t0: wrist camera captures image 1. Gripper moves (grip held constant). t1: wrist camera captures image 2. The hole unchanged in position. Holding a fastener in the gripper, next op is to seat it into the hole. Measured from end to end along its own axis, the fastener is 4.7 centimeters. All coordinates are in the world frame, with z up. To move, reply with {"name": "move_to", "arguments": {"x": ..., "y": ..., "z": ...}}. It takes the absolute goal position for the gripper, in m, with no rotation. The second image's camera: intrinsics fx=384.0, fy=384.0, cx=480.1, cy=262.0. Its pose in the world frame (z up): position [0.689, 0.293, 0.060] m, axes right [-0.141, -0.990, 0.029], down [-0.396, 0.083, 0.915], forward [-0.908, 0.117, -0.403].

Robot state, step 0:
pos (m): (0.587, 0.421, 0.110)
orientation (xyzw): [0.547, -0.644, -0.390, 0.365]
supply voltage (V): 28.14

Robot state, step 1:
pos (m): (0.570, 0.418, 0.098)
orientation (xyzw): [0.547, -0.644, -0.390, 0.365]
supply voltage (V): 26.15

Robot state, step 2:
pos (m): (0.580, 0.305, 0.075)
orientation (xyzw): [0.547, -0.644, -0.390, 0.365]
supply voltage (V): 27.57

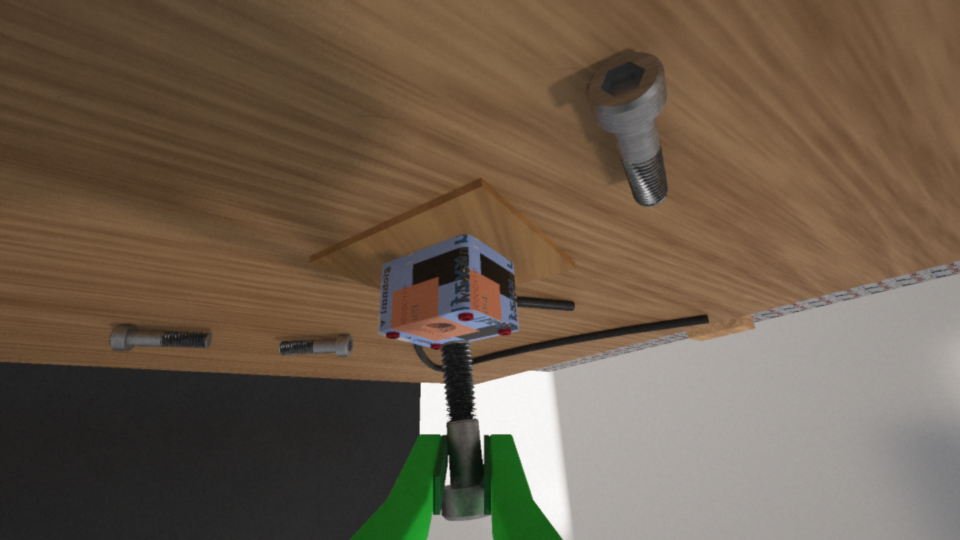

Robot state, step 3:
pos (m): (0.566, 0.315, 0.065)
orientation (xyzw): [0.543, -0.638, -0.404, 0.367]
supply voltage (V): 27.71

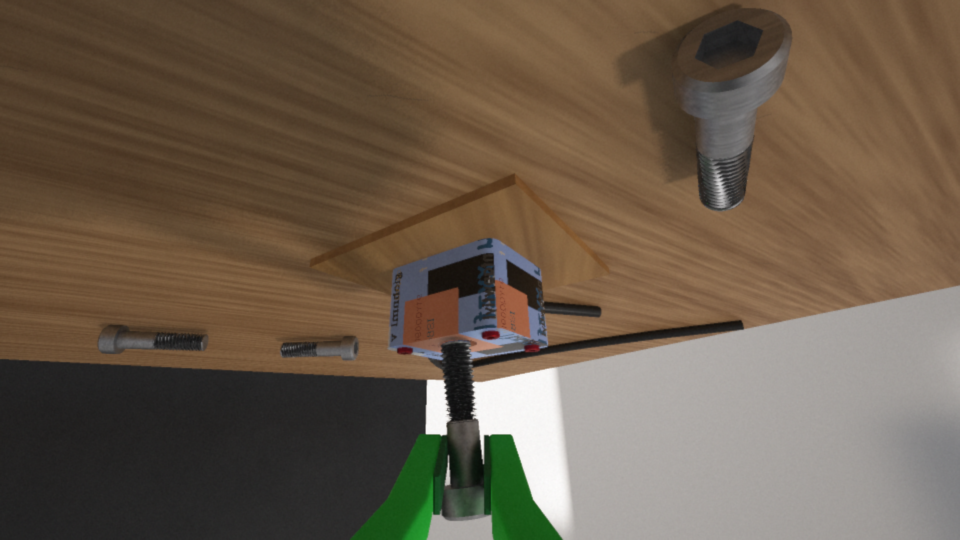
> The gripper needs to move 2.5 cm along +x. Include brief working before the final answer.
Now at (0.566, 0.315, 0.065)
Move by (0.025, 0.000, 0.000)
x: 0.566 + 0.025 = 0.591
y: 0.315 + 0.000 = 0.315
z: 0.065 + 0.000 = 0.065
Answer: {"name": "move_to", "arguments": {"x": 0.591, "y": 0.315, "z": 0.065}}

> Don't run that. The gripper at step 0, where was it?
(0.587, 0.421, 0.110)
